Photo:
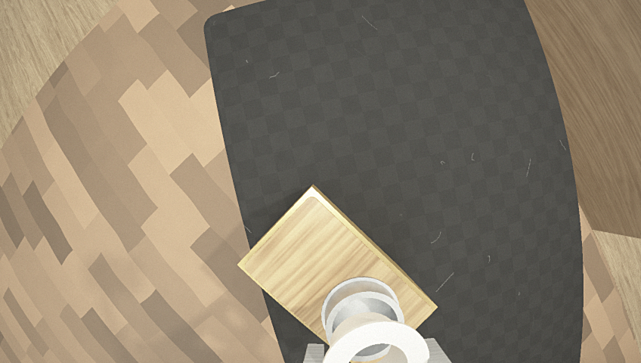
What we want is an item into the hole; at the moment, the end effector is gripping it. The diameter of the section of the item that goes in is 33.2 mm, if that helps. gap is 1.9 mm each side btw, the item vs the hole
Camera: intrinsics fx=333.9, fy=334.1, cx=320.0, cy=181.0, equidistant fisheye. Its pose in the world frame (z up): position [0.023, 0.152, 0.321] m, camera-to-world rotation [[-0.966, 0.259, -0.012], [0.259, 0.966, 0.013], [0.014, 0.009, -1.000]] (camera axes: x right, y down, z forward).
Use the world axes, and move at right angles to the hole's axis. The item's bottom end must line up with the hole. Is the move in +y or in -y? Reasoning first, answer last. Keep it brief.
Move right ≈ 2.7 mm, along [-1.00, -0.04, 0.00]
Move away from the camera ≈ 6.9 mm, along [-0.04, 1.00, 0.00]
y: 2.7 × -0.04 + 6.9 × 1.0 = 6.8 mm
Final answer: +y
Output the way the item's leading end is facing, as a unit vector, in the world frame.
[0.07, -0.01, -1.00]
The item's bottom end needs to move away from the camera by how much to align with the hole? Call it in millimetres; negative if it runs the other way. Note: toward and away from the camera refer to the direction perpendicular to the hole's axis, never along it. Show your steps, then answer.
Leading end at (365, 343), hole at (365, 328)
Gap along the axis ≈ 29.2 mm
Pushed straight in, it lands at (357, 319)
Its miss has a component of 11.0 px toward the camera
Scale that way ≈ 1.58 px/mm
Offset = 11.0 / 1.58 = 7.0 mm
Final answer: 7.0
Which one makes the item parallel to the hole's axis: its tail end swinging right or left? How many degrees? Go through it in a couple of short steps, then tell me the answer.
Leading end at (365, 343)
10 mm back along its center line: (369, 354)
If it were straight, that would be at (368, 354)
The difference has a component of 1.5 px right
At about 2.28 px/mm, that's 1.5 / 2.28 = 0.7 mm
Its tail end leans asin(0.7 / 10) = 4° that way, so its leading end points left
Final answer: 4° left
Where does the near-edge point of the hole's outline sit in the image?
(356, 299)
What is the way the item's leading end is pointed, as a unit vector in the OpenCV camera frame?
[-0.08, 0.00, 1.00]
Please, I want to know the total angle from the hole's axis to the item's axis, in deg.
4
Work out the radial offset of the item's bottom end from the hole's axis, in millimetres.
7.4
